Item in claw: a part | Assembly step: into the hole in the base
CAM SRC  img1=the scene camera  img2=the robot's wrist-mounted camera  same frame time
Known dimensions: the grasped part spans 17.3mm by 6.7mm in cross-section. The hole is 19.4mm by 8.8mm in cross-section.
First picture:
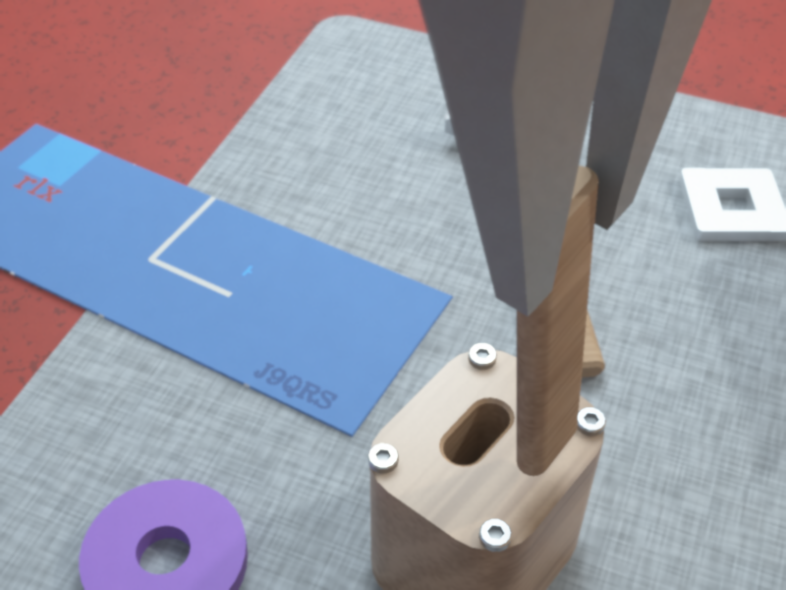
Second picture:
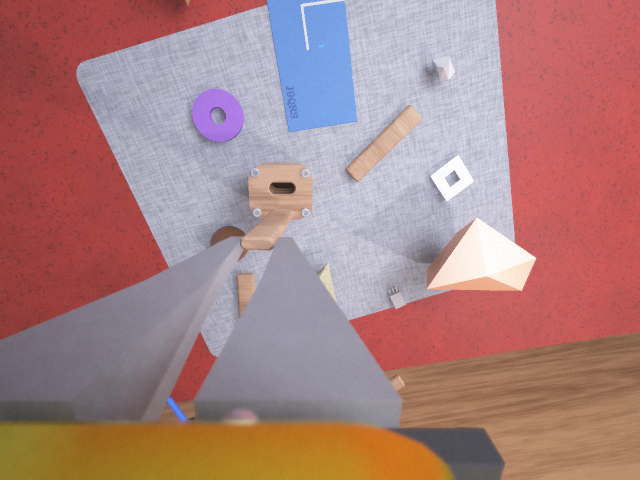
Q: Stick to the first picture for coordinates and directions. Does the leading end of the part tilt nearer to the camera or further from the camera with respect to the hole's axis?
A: Further
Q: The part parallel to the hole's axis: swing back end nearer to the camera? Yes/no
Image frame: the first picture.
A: No
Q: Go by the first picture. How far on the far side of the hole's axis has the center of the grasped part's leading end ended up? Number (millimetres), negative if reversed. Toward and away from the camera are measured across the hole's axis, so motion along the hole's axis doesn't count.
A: -7.3
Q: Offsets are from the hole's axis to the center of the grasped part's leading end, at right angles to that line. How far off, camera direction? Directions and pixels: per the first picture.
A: 7.3 mm too close to the camera.
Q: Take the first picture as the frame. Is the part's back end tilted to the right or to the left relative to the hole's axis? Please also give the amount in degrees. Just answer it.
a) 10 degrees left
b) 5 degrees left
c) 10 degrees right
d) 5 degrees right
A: b
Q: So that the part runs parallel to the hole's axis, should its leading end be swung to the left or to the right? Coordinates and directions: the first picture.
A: Left
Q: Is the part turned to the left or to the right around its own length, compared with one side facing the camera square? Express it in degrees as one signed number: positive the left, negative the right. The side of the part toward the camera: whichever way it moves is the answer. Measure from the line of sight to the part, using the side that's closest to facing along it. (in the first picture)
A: 32
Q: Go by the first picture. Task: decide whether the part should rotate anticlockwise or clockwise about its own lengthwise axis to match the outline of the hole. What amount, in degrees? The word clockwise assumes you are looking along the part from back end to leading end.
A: 0 degrees
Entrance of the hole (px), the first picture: (477, 431)
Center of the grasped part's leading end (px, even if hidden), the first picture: (547, 446)
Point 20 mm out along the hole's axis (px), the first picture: (483, 375)
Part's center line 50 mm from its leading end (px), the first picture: (553, 301)
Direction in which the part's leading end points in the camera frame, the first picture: [0.09, 0.62, 0.78]
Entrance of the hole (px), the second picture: (282, 188)
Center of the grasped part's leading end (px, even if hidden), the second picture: (282, 213)
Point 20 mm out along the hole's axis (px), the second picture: (280, 192)
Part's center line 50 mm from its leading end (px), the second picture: (268, 230)
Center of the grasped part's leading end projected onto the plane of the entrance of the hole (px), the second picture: (283, 210)
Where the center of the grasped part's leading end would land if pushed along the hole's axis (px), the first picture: (542, 470)
